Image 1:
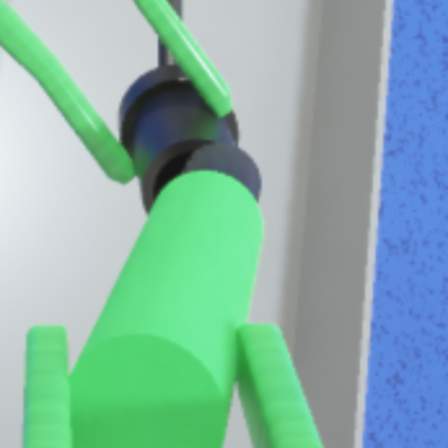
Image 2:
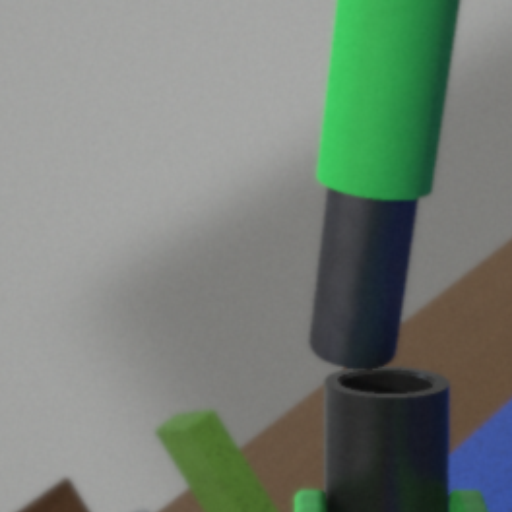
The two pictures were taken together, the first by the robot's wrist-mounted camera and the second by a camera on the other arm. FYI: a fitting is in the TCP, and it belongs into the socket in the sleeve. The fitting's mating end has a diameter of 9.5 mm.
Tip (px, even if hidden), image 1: [221, 180]
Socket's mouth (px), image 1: [195, 191]
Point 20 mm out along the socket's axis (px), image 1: [216, 262]
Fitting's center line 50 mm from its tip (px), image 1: [169, 337]
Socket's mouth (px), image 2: [386, 380]
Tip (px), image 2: [352, 350]
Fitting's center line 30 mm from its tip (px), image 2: [388, 73]
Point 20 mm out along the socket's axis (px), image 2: [387, 195]
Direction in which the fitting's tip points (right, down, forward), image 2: [-0.11, 0.96, 0.26]
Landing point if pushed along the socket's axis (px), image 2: [351, 382]
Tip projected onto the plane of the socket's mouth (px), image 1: [218, 170]
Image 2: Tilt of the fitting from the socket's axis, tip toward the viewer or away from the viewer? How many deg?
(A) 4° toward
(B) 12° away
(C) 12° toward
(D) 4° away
B
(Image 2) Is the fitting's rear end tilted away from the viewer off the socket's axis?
No
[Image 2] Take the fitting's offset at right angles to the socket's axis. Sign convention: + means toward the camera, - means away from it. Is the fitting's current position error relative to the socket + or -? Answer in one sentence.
The error is +.
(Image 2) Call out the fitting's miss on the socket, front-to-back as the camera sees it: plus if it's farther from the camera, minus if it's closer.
-0.8 mm
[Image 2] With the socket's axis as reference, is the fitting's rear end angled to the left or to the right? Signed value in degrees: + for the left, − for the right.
-7
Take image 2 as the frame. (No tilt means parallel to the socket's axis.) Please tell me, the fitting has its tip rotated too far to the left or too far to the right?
Too far to the left.
